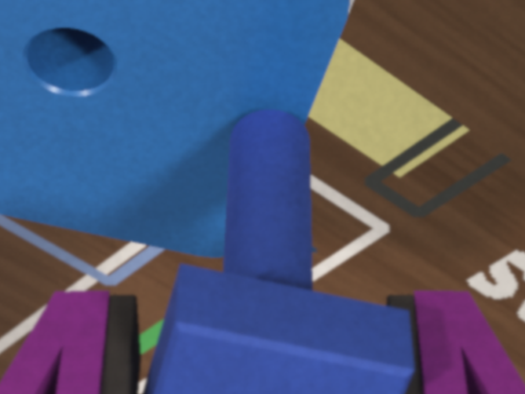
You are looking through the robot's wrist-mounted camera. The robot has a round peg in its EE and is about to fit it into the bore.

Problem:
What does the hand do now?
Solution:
Swing the round peg's tail end 12° away from the camera, pivoting on its tip. Move the round peg 20.9 mm left and 6.0 mm toward the camera. Then push it straight in.
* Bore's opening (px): [69, 62]
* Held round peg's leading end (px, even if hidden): [269, 139]
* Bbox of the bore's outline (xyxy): [26, 30, 113, 93]
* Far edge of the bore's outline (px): [67, 93]
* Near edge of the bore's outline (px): [72, 30]
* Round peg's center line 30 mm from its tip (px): [266, 336]
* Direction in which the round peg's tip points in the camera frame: [0.01, -0.56, 0.83]
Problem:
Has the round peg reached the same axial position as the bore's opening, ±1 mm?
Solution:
Yes
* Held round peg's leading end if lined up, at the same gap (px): [68, 68]
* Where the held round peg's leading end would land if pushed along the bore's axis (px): [270, 133]
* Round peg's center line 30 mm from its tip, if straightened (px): [250, 383]
